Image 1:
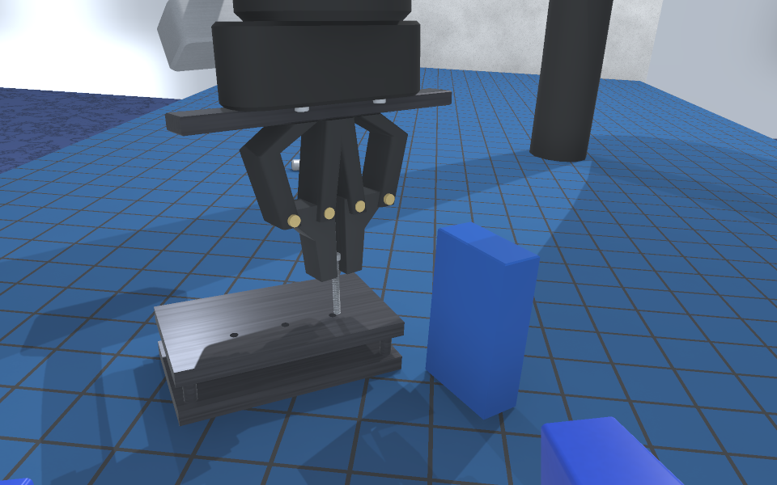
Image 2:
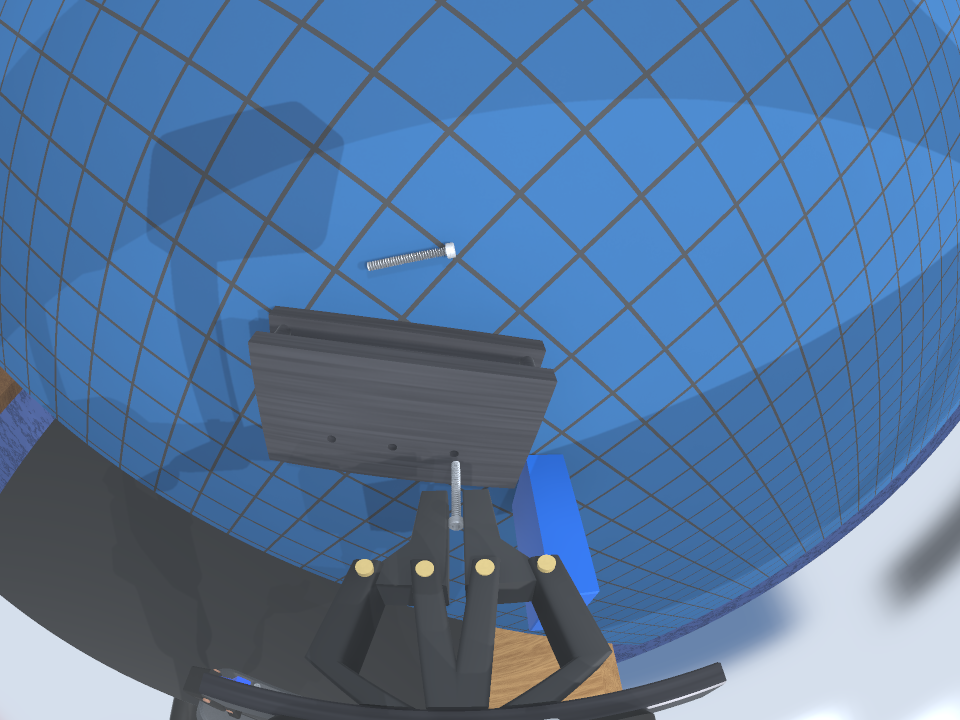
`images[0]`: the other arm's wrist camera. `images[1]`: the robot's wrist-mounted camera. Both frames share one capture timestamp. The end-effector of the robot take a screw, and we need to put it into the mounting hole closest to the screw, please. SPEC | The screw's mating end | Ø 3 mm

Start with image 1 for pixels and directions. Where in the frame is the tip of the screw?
(337, 313)

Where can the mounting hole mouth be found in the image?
(332, 315)

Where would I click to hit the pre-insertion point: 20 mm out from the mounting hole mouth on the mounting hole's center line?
(333, 273)

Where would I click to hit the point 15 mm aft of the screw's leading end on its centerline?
(335, 280)

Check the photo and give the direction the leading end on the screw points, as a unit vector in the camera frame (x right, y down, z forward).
[0.01, 0.94, 0.34]

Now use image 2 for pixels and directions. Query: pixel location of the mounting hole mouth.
(453, 453)

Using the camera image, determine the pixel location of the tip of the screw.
(455, 463)

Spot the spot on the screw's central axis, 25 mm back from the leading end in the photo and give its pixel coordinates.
(456, 521)

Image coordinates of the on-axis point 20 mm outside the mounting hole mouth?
(455, 501)

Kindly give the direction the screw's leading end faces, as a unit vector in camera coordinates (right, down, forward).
[-0.03, -0.49, 0.87]

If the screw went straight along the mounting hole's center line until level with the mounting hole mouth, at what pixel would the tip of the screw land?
(455, 458)

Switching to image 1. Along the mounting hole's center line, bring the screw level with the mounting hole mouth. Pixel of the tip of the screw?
(337, 317)

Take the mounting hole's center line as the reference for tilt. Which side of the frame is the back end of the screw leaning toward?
Left

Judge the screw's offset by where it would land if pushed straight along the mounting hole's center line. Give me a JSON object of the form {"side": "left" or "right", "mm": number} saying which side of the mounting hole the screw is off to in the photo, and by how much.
{"side": "right", "mm": 1.9}

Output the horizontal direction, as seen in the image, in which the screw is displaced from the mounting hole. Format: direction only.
right

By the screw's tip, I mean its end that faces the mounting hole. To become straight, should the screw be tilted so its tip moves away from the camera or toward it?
It should be tilted so its tip moves away from the camera.

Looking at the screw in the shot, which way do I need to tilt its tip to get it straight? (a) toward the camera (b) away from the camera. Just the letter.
b

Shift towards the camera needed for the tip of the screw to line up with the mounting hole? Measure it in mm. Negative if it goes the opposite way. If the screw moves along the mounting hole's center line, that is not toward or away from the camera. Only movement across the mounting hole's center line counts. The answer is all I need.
-1.9

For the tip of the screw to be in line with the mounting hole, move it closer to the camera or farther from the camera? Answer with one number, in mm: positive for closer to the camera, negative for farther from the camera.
-1.9

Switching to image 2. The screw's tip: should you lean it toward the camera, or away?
toward

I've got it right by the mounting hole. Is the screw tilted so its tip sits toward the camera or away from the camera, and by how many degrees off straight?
Tip away from the camera, 4°
